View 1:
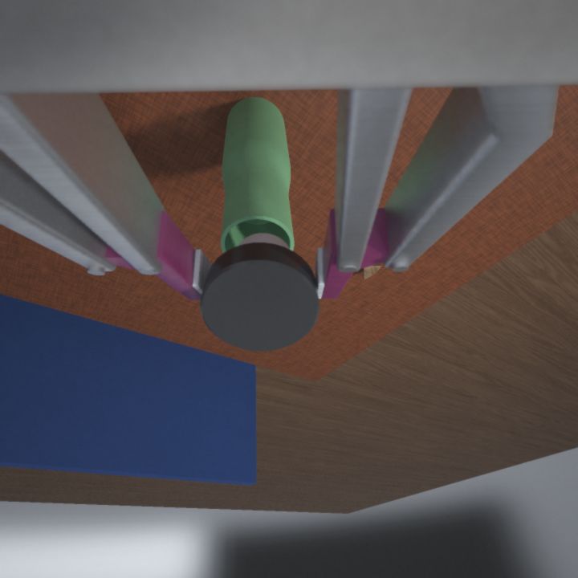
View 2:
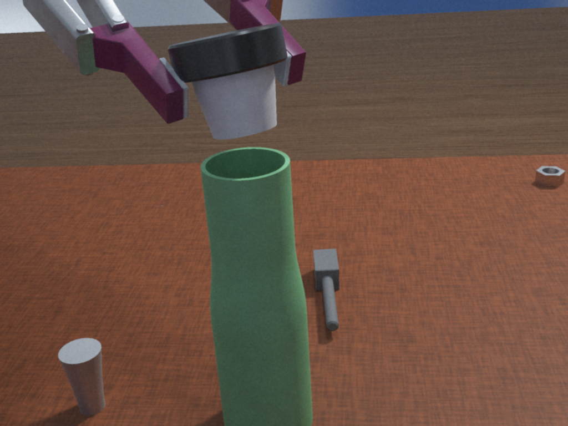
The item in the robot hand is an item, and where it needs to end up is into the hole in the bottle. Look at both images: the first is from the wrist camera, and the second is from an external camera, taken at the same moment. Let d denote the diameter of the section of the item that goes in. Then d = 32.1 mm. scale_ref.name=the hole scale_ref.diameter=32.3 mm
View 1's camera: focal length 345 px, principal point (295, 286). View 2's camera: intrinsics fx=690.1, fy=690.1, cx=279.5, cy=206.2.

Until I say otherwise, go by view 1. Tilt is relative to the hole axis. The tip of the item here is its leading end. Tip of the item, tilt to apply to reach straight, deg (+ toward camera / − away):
12°
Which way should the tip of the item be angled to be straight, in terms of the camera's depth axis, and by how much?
Toward the camera, 12°
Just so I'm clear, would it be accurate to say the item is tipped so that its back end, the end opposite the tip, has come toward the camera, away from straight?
Yes
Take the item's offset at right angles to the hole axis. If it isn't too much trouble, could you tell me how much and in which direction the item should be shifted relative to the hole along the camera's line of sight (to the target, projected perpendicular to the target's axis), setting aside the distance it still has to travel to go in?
3 mm away from the camera
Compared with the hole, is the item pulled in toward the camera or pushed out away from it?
Pulled in
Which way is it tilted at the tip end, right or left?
right
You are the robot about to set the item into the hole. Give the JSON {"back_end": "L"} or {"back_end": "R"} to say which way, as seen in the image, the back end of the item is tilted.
{"back_end": "L"}
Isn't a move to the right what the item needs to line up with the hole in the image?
No
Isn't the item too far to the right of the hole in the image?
Yes
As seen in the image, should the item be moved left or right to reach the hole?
Left
